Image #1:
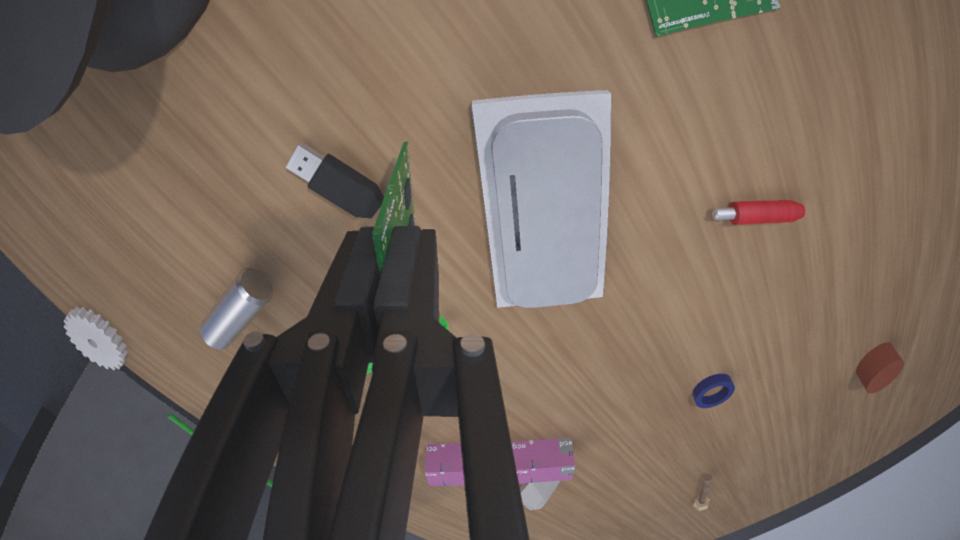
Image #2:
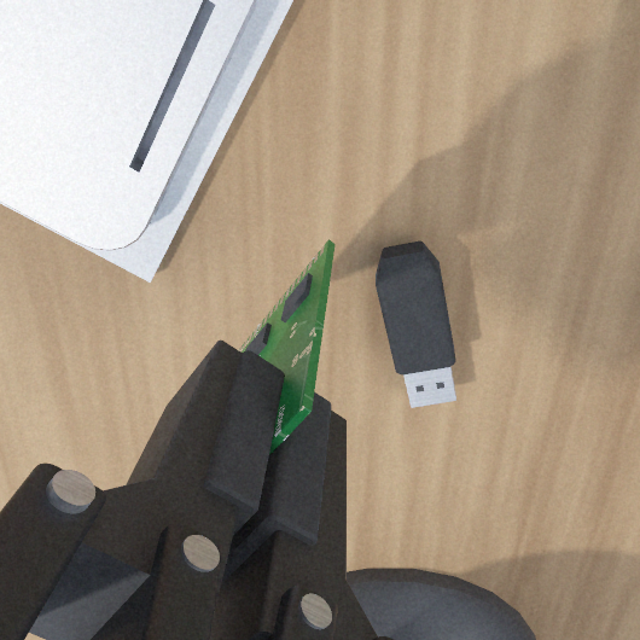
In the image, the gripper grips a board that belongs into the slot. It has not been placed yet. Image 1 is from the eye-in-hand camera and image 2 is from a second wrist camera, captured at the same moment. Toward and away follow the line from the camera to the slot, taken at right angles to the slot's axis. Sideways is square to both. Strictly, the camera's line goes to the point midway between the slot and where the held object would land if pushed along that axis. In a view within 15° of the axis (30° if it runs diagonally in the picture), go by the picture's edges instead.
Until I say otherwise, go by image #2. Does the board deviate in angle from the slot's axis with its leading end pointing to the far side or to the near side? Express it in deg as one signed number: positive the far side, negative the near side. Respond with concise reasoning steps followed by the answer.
If it were straight, the board would be seen about 29° from end-on
It's seen about 29° from end-on
Its back end leans 29 - 29 = 0°
So: 0
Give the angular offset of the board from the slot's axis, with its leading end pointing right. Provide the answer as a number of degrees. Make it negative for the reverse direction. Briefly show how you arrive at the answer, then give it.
Leading end at [282, 301]
20 mm back along its center line: [270, 351]
If it were straight, that would be at [270, 351]
The difference has a component of 0.0 px right
At about 5.32 px/mm, that's 0.0 / 5.32 = 0.0 mm
Its back end leans asin(0.0 / 20) = 0° that way
So: 0
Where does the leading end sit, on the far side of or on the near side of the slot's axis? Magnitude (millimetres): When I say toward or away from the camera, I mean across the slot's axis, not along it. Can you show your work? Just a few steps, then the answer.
Image #2: leading end at [282, 301], slot at [169, 90]
Image #1: leading end at [409, 186], slot at [515, 215]
Let g be the gap along the axis, d the offset away from image #2's camera, and s the offset to the right in image #2
s ≈ 35.8 mm
In image #2 it looks 14.9 mm out along the axis: 0.34 g + 0.89 d - 0.3 s = 14.9
In image #1 it looks -16.1 mm out along the axis: 0.52 g - 0.85 d + 0.01 s = -16.1
Solving: g = 9.5 mm, d = 25.2 mm
So: Far side, 25.2 mm
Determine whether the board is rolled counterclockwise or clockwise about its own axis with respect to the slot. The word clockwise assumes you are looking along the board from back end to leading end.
Clockwise
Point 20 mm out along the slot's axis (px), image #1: [519, 243]
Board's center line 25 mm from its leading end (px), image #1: [400, 223]
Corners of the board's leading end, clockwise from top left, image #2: [328, 238], [335, 243], [240, 358], [234, 354]
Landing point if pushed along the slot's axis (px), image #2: [287, 281]
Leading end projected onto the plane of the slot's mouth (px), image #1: [412, 174]
